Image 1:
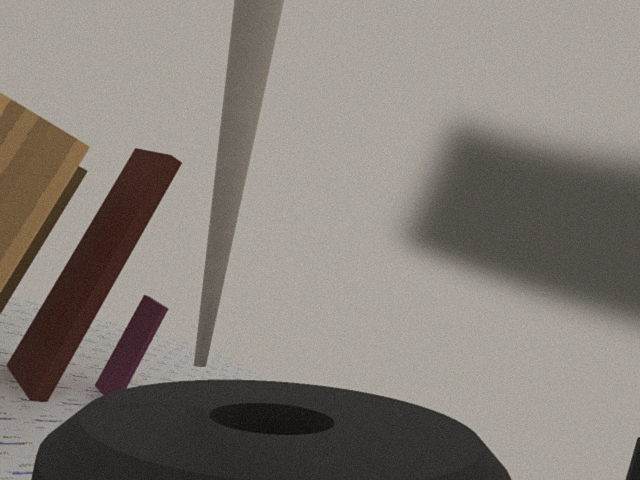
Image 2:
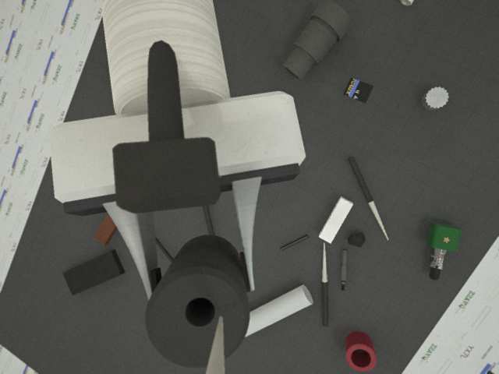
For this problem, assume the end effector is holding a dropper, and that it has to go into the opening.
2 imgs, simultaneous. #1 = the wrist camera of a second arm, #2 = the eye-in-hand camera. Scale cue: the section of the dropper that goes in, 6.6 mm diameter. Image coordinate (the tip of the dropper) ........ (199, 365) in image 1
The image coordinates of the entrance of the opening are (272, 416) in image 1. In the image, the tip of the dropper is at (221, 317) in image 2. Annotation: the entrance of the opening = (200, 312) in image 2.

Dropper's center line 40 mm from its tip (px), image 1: (253, 34)
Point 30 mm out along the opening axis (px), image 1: (303, 142)
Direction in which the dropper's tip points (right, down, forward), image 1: [-0.12, 0.98, -0.15]
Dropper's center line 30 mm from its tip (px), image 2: (217, 356)
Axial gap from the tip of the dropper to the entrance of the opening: 4 mm
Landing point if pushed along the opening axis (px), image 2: (221, 313)
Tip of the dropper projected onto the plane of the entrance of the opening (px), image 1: (194, 404)
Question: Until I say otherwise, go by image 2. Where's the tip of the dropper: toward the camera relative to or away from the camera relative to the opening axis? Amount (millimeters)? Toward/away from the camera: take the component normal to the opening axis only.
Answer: 0 mm
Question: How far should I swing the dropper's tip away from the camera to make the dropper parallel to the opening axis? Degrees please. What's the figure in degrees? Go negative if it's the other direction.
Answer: -1
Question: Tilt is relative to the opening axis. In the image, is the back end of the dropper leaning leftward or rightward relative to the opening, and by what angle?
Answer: Leftward, 2°
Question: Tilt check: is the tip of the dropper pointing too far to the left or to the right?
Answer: right
